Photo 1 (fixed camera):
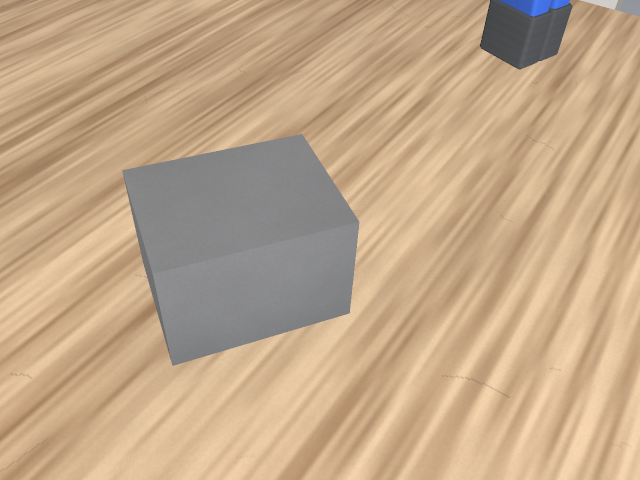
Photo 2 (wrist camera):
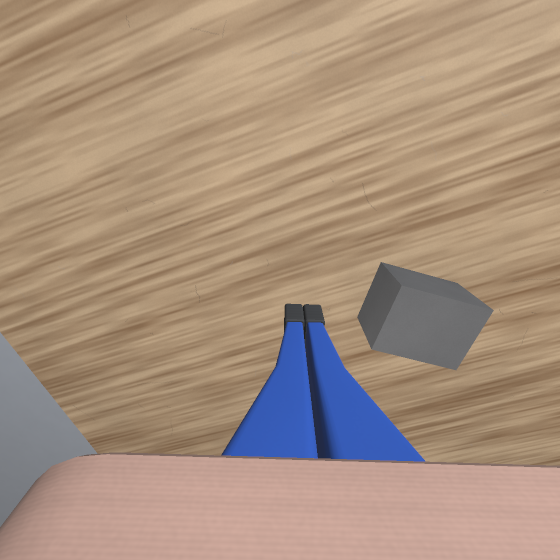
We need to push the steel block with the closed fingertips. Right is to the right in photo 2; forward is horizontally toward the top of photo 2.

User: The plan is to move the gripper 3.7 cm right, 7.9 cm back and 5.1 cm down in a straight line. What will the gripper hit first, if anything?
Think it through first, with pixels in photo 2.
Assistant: Path of the gripper's tip: [302, 318] to [347, 380]
Height above the table: 7.2 cm to 2.2 cm
Nothing is in the way.
Answer: Nothing
